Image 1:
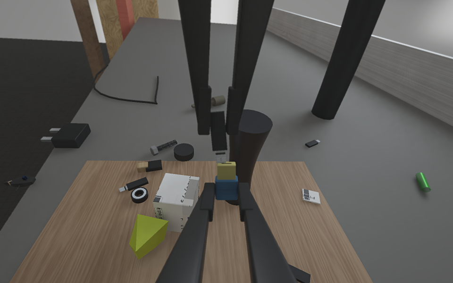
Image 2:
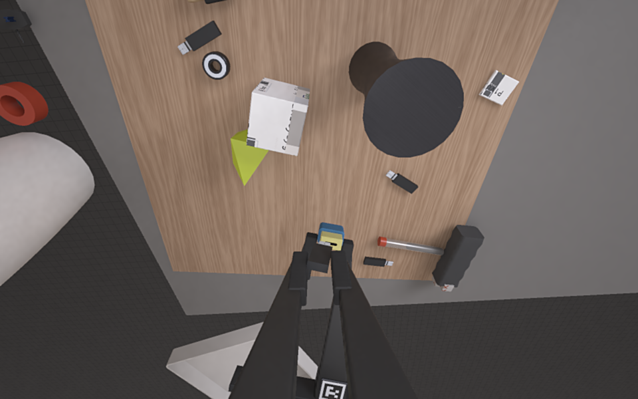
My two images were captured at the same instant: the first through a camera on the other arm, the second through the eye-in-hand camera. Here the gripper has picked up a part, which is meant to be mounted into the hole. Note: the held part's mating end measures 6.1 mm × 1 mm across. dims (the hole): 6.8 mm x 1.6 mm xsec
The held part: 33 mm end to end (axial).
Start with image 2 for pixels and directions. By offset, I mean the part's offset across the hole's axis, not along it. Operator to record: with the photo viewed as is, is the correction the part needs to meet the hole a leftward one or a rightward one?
Rightward
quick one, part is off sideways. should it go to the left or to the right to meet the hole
to the right
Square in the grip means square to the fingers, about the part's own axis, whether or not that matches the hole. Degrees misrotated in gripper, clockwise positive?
+11°
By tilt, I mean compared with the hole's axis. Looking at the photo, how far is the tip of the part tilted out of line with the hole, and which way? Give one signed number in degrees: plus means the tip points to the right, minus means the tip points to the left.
4°
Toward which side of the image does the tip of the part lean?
Right
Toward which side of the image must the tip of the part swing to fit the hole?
Left
